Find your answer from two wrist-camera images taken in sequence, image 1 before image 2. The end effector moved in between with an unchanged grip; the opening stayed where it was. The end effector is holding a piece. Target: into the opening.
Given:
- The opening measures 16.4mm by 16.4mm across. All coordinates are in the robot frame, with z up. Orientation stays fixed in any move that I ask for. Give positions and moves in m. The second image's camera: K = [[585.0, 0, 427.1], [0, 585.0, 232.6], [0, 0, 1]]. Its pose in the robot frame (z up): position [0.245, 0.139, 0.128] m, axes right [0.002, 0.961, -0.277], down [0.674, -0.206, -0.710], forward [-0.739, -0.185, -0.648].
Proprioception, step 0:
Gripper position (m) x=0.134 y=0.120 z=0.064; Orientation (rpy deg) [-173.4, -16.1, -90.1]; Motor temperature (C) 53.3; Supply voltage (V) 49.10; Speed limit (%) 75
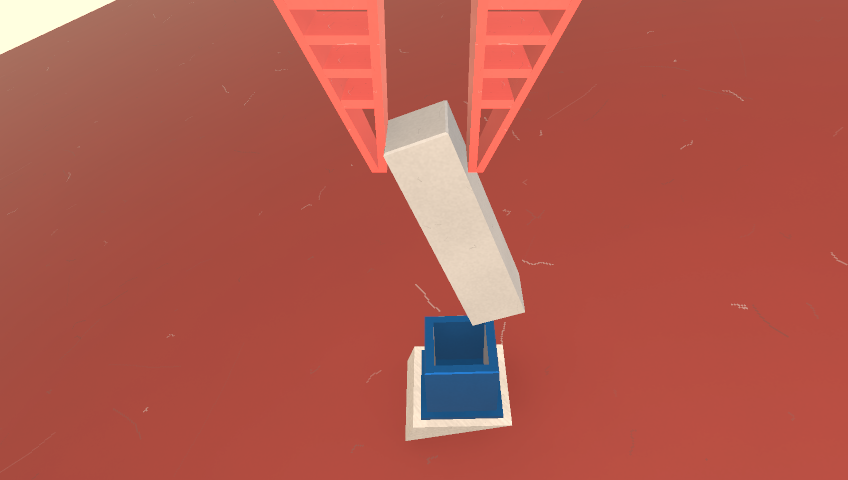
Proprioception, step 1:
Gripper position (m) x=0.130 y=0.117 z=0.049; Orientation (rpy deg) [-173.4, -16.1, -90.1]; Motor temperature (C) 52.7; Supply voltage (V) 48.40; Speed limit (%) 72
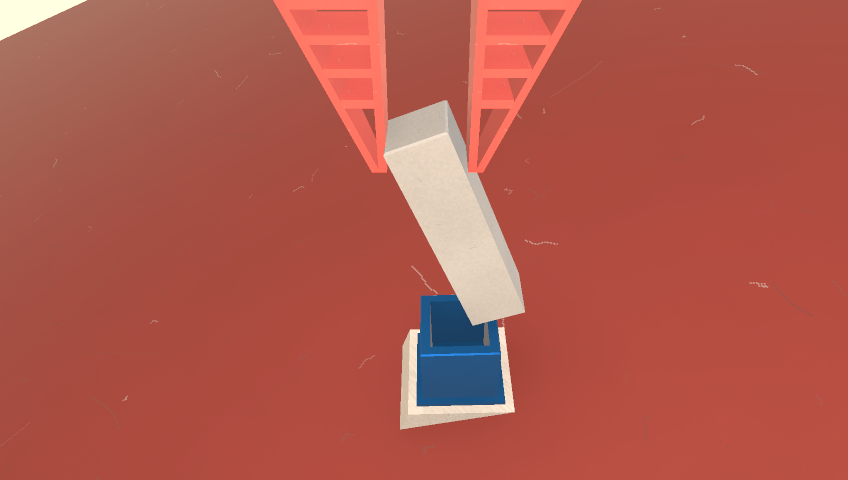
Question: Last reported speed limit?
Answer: 72%

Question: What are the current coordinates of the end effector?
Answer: x=0.130 y=0.117 z=0.049
